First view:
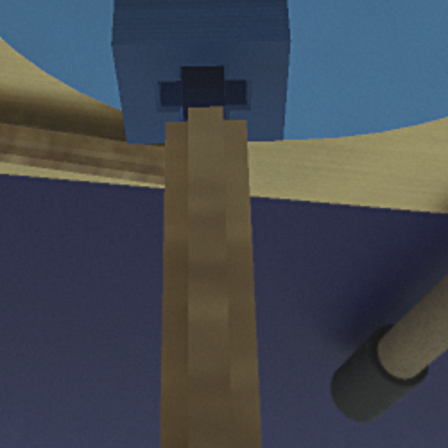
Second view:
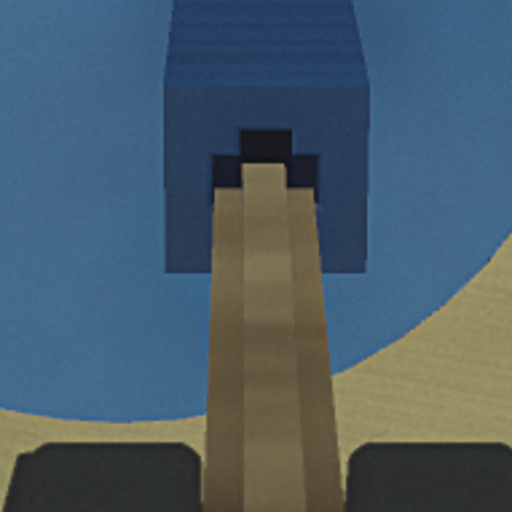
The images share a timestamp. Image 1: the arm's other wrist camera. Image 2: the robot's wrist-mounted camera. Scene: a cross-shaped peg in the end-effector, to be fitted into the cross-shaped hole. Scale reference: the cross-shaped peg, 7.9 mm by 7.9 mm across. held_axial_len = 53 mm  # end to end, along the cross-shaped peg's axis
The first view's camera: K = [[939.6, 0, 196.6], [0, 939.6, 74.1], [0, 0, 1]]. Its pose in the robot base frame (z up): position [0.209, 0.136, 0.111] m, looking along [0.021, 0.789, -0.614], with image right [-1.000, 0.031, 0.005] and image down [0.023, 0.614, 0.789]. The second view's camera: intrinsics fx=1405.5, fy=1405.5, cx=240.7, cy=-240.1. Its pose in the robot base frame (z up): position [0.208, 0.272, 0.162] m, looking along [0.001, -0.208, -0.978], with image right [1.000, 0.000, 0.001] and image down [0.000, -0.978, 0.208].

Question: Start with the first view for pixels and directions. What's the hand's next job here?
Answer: It's lined up and straight, so guide it straight in.
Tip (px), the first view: [206, 130]
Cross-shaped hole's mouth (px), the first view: [203, 96]
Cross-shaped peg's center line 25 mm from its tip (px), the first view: [210, 378]
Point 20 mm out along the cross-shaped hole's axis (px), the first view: [205, 275]
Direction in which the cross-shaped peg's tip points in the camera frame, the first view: [-0.01, -0.79, 0.61]
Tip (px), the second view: [263, 208]
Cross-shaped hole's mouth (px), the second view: [266, 181]
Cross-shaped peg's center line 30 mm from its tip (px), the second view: [271, 468]
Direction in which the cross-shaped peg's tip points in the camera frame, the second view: [0.00, -0.21, 0.98]
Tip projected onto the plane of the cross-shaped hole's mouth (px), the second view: [262, 181]
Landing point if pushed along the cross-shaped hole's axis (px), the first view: [205, 95]
